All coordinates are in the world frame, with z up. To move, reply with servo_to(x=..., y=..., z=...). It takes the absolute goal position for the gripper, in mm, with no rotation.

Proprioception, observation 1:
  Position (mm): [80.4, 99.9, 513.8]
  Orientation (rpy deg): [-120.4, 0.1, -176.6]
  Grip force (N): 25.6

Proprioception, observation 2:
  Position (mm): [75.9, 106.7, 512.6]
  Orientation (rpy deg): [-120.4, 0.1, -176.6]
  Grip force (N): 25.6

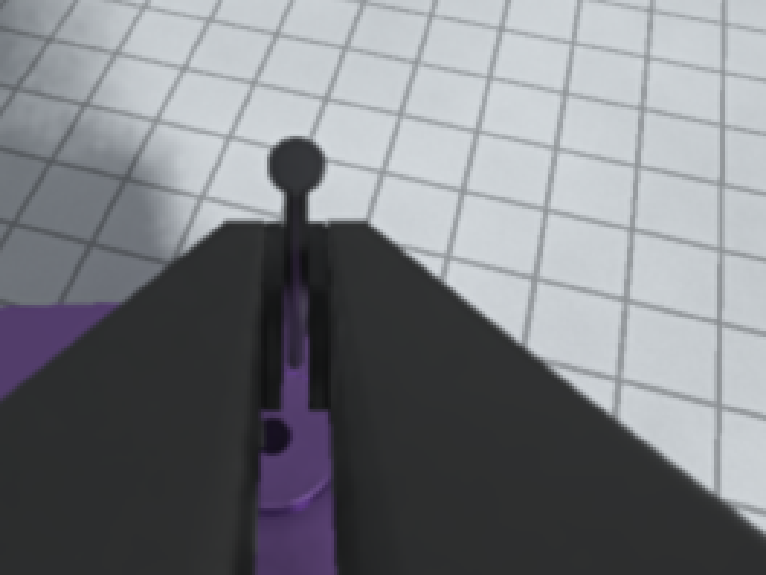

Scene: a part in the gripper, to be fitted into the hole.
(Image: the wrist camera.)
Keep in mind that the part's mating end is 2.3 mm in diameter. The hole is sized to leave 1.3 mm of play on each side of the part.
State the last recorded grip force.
25.6 N
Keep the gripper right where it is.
servo_to(x=75.9, y=106.7, z=512.6)
